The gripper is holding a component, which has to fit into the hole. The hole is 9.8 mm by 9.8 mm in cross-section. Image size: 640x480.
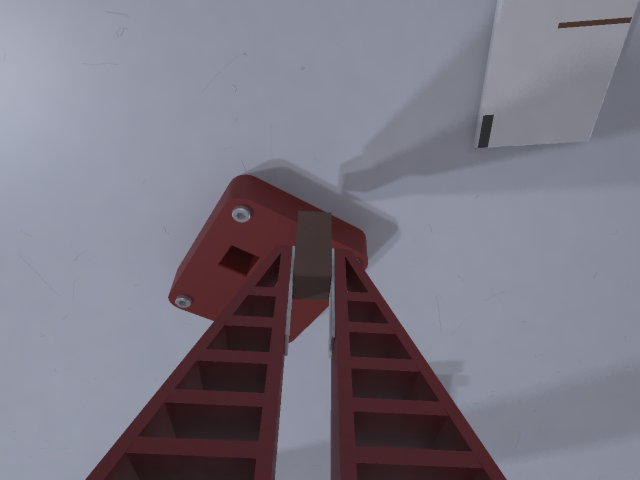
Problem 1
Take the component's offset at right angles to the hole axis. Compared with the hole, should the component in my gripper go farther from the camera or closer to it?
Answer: It should go farther from the camera.
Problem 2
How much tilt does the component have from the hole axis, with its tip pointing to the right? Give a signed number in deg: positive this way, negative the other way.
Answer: 0
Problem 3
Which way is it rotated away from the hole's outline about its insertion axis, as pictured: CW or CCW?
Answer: CCW
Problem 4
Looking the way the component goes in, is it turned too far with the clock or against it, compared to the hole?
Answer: Against it
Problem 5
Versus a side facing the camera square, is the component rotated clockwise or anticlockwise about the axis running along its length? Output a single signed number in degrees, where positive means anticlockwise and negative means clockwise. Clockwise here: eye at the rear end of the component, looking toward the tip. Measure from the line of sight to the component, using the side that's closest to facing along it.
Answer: -2
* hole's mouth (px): (239, 261)
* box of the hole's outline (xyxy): [219, 246, 259, 276]
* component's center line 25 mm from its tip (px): (311, 288)
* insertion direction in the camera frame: [0.02, -0.68, 0.73]
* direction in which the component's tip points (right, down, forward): [0.02, -0.68, 0.73]
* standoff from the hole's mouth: 2 mm
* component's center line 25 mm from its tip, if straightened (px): (311, 288)
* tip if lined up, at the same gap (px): (238, 265)
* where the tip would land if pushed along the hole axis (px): (314, 219)
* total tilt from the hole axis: 0 degrees
